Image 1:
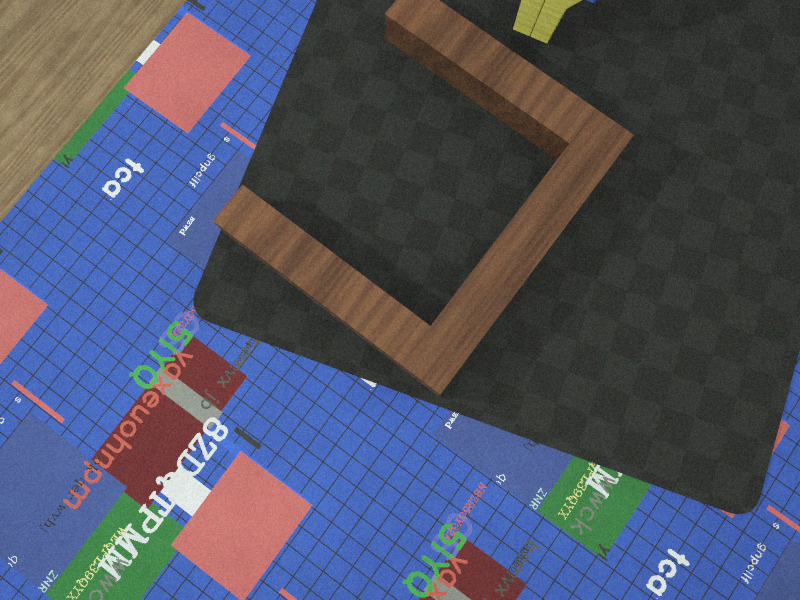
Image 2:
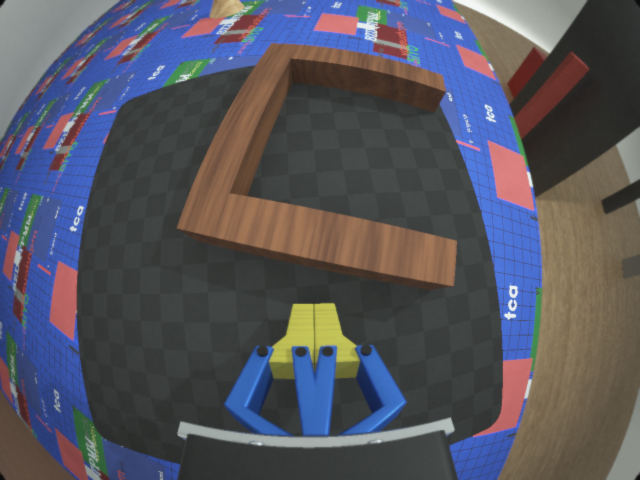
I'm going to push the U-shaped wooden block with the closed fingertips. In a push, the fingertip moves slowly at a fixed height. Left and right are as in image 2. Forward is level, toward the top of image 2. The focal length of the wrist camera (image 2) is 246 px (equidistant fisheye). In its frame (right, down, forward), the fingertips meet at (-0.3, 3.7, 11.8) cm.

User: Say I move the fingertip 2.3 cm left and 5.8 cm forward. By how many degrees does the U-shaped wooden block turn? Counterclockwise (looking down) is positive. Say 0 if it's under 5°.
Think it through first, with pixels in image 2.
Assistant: The push goes from (313, 313) to (272, 204).
In image 2, it goes mostly up.
The center of mass is at (312, 128).
The push's line passes left of the center of mass.
Pushing up, left of the center of mass, turns it clockwise.
Answer: -7

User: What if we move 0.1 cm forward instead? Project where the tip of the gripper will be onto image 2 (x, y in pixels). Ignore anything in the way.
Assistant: (313, 311)
